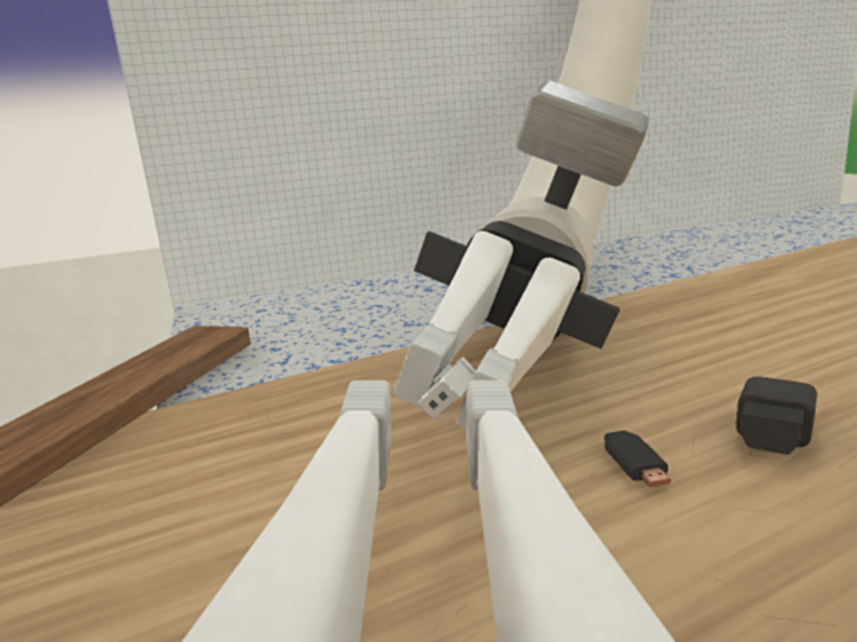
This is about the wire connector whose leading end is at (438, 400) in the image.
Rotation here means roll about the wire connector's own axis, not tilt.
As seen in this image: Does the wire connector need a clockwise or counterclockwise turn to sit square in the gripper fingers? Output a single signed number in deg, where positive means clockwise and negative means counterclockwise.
-24
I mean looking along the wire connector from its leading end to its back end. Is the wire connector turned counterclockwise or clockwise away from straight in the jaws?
clockwise
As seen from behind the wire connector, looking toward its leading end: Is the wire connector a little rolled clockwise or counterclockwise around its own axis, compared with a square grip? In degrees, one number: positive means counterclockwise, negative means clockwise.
24
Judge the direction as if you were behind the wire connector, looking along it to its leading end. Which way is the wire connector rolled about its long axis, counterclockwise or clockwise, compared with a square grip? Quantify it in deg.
counterclockwise, 24 deg
